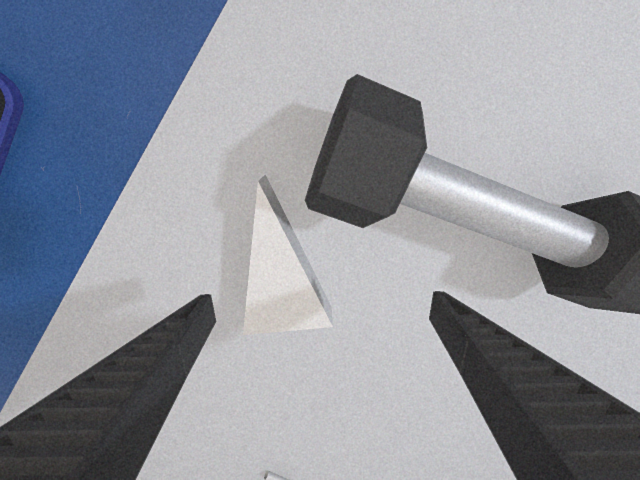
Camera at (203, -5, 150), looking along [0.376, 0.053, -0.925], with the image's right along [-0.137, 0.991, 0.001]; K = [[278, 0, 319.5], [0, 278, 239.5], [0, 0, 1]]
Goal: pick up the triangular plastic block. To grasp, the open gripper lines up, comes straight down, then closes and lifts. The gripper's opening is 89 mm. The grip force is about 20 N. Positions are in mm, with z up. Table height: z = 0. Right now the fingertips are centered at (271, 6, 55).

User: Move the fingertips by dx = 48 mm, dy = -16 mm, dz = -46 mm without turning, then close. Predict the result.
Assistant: It's held firmly, and lifts cleanly.
